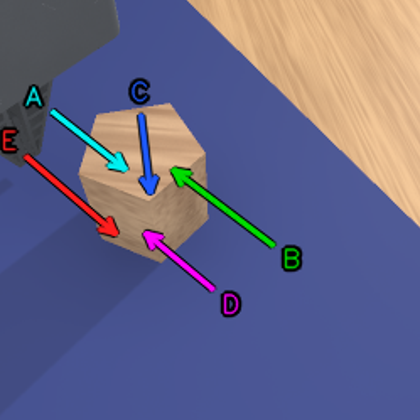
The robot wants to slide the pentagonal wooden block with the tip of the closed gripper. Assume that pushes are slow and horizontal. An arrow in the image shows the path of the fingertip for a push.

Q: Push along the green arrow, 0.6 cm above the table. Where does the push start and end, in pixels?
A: From (272, 244) to (174, 170)

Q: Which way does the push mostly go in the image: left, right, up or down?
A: left

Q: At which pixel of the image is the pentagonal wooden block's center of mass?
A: (147, 183)

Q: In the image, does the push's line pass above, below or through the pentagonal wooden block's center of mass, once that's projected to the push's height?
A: Above it

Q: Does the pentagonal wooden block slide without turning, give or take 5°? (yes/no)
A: no
